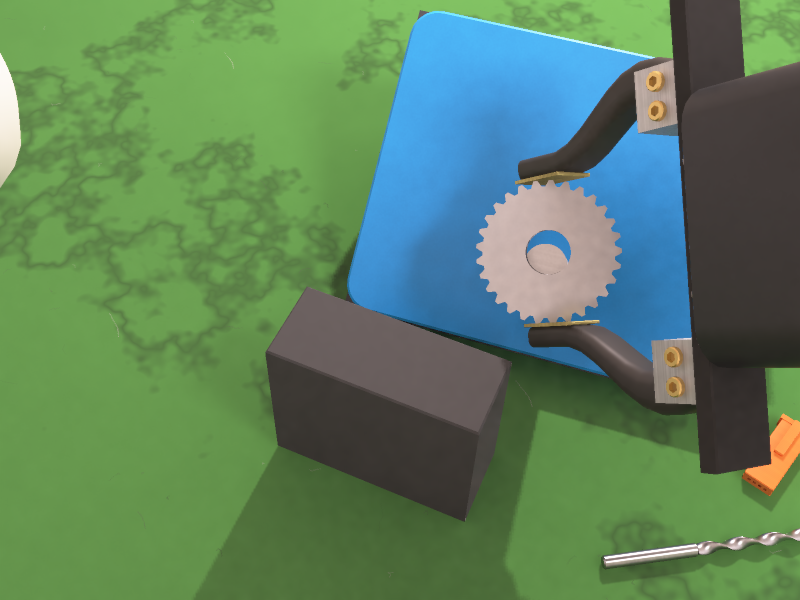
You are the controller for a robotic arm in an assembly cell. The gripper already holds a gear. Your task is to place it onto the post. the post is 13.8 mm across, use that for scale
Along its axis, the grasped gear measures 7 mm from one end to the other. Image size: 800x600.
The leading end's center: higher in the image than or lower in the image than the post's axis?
higher
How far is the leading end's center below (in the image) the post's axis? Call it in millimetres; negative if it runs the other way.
-4
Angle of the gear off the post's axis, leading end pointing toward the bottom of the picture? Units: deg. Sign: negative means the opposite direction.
-2
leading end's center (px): (548, 252)
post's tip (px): (545, 265)
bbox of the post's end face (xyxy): [523, 243, 566, 286]
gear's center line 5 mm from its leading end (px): (548, 252)
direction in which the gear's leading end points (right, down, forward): [0.17, -0.03, 0.98]
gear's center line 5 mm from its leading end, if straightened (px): (548, 251)
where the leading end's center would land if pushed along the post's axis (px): (548, 252)
